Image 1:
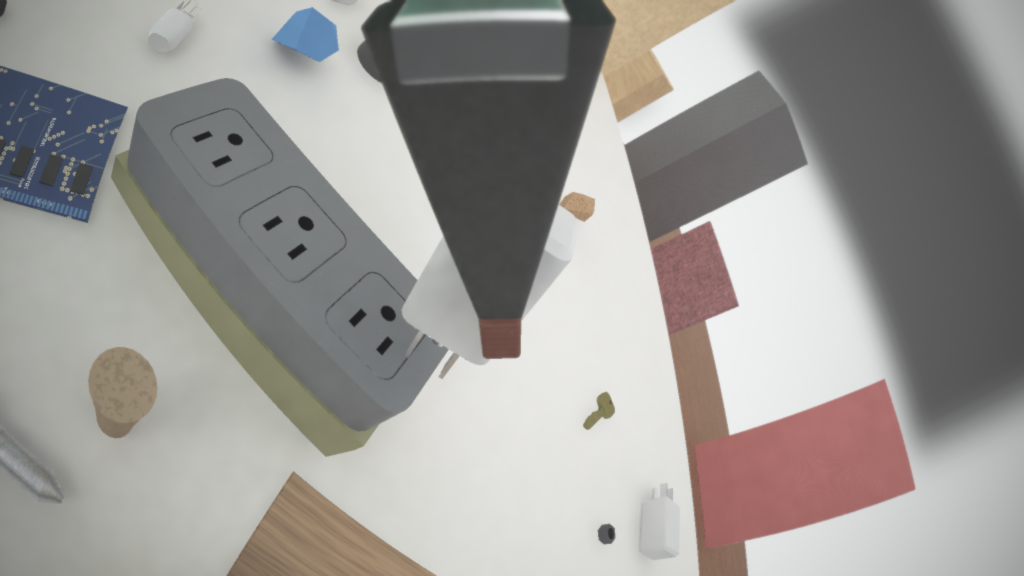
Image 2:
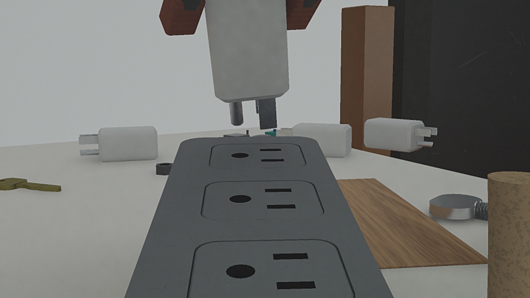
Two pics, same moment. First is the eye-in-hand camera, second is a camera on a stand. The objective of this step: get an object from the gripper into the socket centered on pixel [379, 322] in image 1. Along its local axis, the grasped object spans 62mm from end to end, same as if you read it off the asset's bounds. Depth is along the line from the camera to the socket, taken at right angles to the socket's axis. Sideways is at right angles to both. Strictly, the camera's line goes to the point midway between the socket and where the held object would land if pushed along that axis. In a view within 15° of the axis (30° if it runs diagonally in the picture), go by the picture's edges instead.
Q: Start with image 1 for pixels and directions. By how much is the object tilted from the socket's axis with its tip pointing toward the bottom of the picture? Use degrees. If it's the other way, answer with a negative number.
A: 16
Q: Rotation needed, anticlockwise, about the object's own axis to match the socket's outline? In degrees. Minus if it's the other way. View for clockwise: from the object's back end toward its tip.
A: -4
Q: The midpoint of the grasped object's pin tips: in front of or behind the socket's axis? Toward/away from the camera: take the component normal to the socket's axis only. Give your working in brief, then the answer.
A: Image 1: tip at (431, 352), socket at (379, 322)
Image 2: tip at (252, 121), socket at (256, 155)
Let g be the gap along the axis, d the offset away from image 1's camera, and s the offset downward in image 1
s ≈ 18.2 mm
In image 1 it looks 6.8 mm out along the axis: 0.65 g + 0.76 d - 0.07 s = 6.8
In image 2 it looks 12.6 mm out along the axis: 0.96 g + 0.04 d + 0.28 s = 12.6
Solving: g = 7.6 mm, d = 4.1 mm
So: Behind
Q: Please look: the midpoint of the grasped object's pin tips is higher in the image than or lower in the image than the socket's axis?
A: Lower
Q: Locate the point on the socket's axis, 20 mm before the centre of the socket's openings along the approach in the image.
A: (411, 295)
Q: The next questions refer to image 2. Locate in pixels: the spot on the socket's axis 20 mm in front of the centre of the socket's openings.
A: (256, 98)
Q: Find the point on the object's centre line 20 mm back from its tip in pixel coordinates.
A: (248, 73)
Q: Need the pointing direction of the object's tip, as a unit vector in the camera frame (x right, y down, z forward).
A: [0.06, 0.85, 0.52]
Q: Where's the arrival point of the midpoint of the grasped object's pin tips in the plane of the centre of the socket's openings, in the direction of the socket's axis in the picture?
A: (253, 141)
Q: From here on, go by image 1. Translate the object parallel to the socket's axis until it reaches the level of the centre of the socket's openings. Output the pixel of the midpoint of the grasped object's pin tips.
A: (419, 360)
